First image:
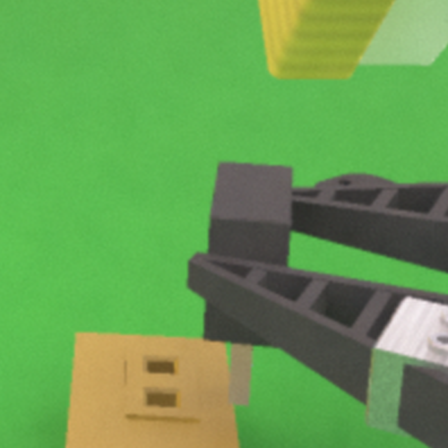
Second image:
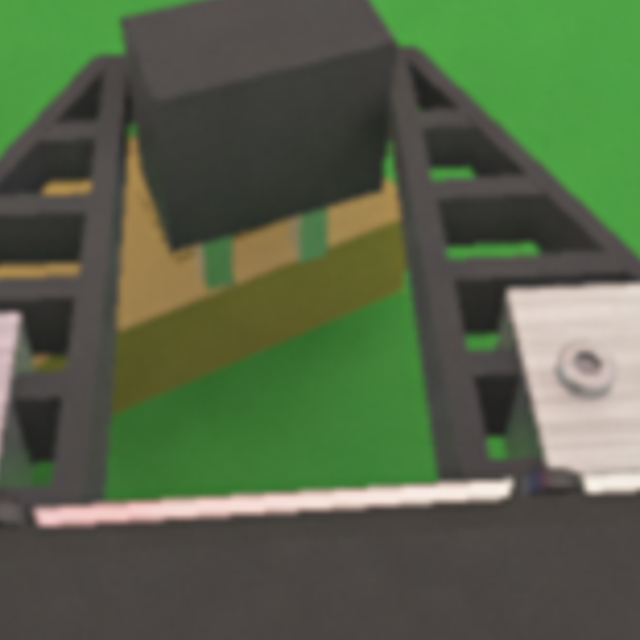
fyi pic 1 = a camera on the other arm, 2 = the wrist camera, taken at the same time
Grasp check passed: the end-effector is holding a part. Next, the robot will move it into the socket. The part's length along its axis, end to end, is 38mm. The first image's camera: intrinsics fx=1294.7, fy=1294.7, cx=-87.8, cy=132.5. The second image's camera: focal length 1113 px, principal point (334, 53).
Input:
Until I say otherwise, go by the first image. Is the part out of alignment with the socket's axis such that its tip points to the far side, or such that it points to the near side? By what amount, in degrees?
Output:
1 degree to the far side

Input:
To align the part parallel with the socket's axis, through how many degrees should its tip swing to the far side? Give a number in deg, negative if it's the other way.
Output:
-1

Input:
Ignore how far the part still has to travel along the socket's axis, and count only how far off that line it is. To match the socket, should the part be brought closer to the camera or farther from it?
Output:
Farther

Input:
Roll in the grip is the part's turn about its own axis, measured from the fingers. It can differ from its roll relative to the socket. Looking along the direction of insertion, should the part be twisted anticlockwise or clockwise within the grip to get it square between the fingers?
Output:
clockwise

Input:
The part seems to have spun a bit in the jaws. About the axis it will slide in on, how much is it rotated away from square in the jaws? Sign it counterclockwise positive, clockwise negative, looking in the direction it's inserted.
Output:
18°

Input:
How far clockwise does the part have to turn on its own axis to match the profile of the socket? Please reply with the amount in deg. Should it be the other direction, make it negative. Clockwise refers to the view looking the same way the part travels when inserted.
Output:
-7

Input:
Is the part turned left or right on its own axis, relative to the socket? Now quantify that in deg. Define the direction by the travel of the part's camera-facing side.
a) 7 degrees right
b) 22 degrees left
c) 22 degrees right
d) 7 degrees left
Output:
d
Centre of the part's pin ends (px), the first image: (240, 381)
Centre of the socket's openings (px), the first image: (161, 380)
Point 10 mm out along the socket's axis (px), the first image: (163, 332)
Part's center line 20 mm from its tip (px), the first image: (246, 283)
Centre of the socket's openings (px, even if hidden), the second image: (243, 190)
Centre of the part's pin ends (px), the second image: (262, 261)
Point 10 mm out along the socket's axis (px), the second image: (243, 137)
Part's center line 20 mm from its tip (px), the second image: (260, 149)
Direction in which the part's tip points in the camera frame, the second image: [-0.03, 0.74, 0.67]
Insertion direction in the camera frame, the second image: [-0.05, 0.75, 0.66]
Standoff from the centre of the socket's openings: 2.9 mm
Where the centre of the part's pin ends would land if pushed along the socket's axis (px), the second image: (262, 276)
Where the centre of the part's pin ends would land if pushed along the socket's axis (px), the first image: (239, 395)

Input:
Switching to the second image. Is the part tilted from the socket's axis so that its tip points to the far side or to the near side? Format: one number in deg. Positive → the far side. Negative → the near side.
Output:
1

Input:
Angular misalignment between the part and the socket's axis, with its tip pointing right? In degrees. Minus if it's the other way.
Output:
1

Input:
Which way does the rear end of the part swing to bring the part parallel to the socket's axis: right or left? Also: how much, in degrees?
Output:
1 degree right
